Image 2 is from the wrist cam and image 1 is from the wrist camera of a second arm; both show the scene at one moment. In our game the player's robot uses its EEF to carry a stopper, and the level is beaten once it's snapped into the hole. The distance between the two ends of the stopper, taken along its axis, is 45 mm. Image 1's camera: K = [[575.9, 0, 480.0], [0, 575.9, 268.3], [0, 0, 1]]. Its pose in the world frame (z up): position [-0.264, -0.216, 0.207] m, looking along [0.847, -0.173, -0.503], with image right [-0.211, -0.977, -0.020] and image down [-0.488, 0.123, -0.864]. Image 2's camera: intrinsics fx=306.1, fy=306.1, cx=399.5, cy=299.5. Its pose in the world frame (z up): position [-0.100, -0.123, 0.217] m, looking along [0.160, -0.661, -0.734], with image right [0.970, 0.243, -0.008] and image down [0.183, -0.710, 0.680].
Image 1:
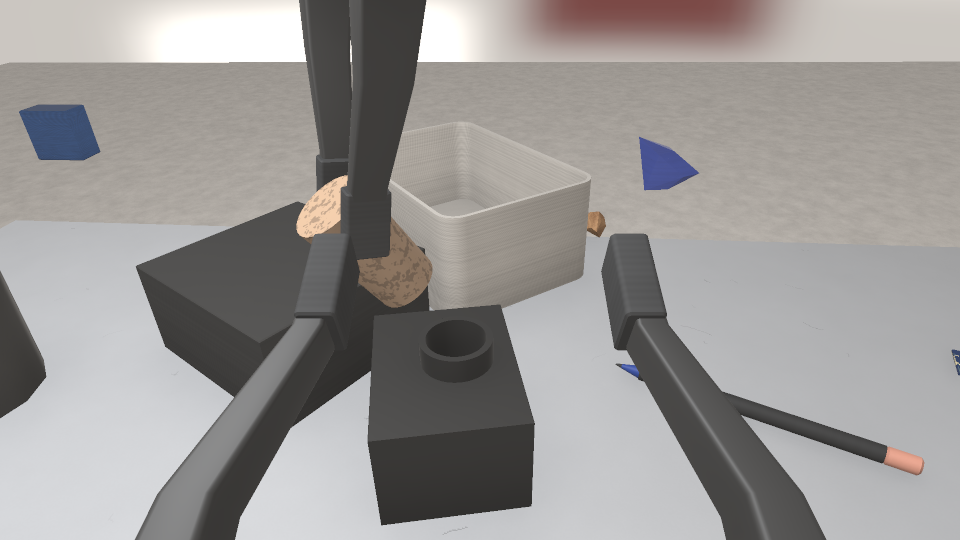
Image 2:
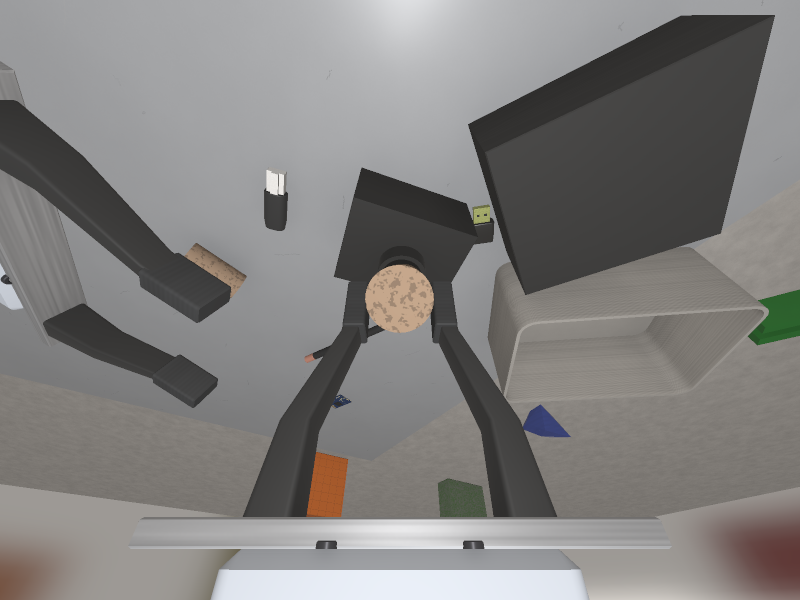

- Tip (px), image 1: (406,280)
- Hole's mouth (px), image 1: (455,337)
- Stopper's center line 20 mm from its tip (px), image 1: (374,249)
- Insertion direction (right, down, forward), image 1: [0.02, 0.86, 0.50]
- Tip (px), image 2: (402,286)
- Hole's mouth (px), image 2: (401,275)
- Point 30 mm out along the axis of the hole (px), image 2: (401,307)
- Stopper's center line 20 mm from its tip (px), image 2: (401,291)
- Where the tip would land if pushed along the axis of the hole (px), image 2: (402,251)
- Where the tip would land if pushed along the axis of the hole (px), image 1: (413,349)
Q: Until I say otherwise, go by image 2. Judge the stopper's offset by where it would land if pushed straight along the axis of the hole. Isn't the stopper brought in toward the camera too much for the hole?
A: Yes
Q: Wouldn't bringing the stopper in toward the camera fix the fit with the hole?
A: No
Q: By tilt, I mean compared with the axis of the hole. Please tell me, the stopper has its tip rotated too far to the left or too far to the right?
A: Too far to the right.
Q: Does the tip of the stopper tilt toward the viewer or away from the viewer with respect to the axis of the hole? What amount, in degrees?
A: 33.7° away
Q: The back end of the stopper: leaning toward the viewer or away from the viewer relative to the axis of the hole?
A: Toward
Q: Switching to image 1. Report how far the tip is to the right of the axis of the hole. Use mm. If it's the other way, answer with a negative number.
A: -18.1
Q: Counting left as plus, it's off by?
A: 18.1 mm
